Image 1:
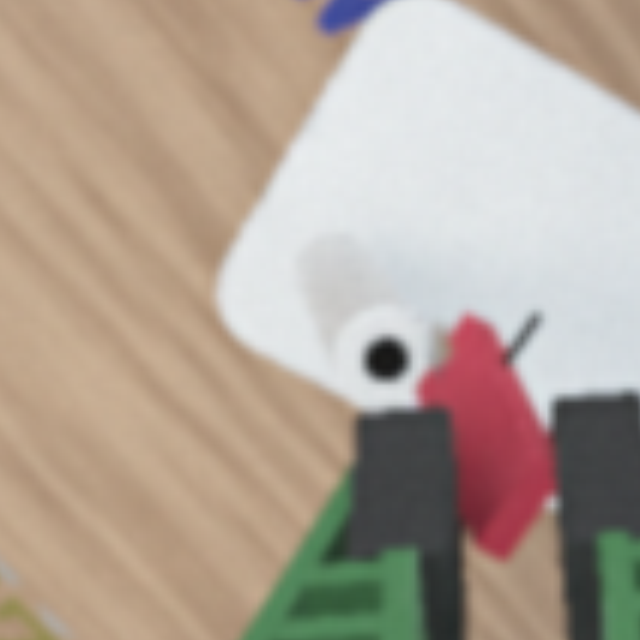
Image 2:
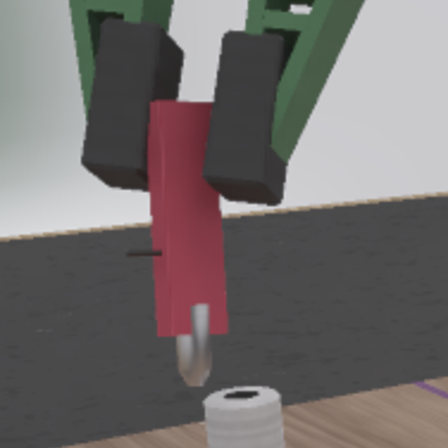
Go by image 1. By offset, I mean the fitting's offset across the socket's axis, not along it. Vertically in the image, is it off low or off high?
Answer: High

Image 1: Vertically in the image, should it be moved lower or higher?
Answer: Lower

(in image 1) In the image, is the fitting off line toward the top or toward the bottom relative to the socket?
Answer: Toward the top

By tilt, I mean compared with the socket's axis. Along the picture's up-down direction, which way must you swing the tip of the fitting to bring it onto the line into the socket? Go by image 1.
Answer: Downward

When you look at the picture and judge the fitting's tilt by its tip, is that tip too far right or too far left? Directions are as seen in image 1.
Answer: The tip is too far left.

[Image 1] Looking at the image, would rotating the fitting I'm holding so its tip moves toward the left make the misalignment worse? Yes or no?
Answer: Yes

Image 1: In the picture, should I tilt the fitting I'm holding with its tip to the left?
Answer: No

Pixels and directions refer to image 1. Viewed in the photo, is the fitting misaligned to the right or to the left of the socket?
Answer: Right
